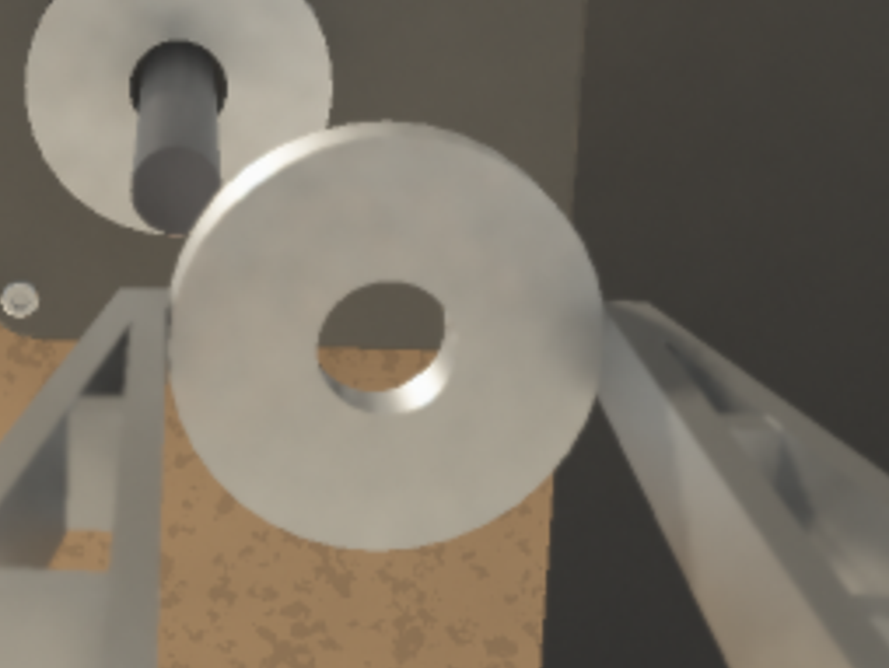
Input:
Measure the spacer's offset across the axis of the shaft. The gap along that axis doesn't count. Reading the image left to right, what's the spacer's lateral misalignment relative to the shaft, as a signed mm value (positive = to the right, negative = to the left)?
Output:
+16 mm
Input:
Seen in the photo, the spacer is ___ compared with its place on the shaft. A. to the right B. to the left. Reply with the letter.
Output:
A
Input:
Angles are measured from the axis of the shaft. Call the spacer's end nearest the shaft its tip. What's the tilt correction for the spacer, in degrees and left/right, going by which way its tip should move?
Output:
3.6° right
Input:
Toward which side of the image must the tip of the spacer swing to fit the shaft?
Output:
Right
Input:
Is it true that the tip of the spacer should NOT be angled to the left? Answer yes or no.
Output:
yes
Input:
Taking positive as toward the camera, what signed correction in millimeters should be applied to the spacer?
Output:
+7 mm
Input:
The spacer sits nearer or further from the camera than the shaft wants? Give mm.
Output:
Further, 7 mm.
